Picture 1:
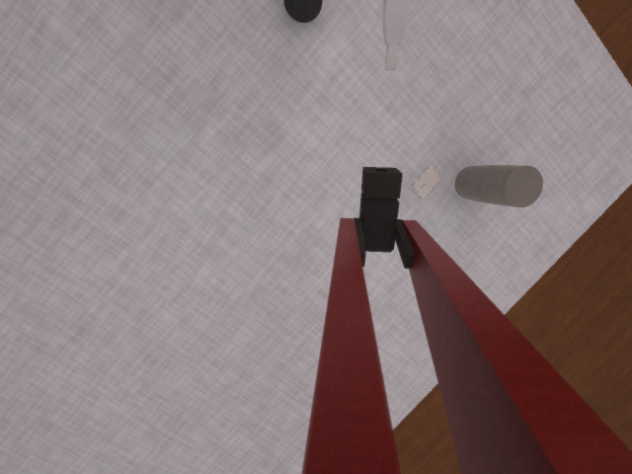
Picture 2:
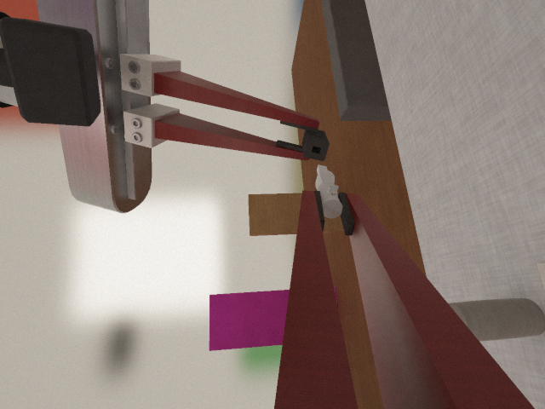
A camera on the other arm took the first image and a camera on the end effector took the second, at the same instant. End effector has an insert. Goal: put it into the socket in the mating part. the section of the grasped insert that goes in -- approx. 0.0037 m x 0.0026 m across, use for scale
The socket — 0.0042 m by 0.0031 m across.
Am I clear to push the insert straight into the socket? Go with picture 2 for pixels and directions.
Yes. It's lined up and straight, so slide it straight in.
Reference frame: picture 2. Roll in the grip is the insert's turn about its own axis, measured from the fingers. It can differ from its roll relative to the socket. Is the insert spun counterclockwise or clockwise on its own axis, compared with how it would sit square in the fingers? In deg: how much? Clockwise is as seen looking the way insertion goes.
Hard to tell from this view: probably between 12° clockwise and 17° counterclockwise. A closer look or another angle would help.
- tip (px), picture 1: (390,69)
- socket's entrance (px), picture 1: (381,170)
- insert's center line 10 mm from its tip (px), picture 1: (394,25)
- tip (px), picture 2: (321,168)
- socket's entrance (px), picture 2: (316,149)
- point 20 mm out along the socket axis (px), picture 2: (320,163)
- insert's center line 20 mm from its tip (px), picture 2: (326,187)
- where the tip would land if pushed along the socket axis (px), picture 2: (316,149)
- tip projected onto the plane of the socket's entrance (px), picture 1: (381,170)
